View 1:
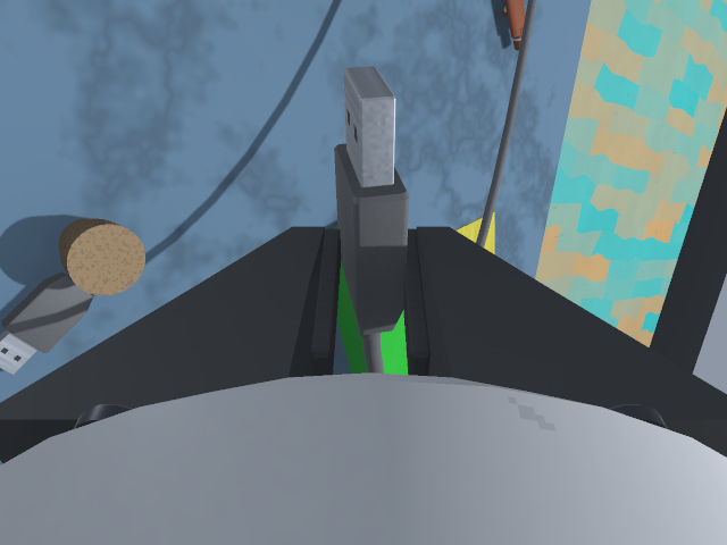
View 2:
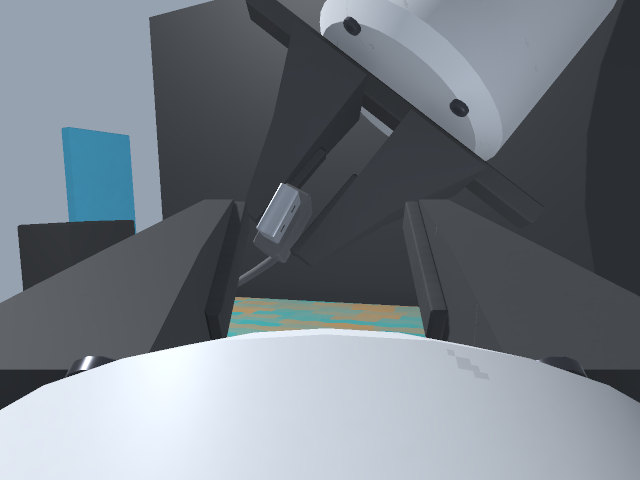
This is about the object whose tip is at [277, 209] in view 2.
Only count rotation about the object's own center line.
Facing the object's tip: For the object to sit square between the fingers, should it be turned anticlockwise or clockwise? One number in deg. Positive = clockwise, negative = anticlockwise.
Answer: 12
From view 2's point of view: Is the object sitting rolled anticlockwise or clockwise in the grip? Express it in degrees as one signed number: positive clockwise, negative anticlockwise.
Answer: -12
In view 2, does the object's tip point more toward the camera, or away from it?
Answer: Toward
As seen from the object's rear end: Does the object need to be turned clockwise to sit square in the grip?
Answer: No
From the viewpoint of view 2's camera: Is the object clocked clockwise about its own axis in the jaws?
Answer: No
